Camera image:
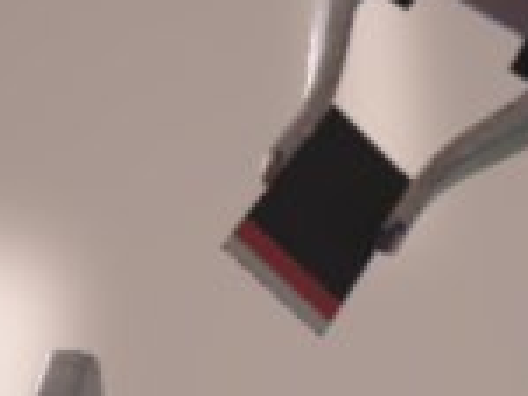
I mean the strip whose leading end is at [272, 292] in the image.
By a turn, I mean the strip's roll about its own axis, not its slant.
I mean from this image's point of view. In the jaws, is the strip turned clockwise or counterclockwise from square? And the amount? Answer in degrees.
18° clockwise
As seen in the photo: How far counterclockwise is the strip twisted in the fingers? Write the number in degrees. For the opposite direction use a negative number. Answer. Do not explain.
-18
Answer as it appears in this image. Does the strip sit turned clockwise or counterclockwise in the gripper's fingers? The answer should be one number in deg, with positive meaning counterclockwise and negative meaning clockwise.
-18
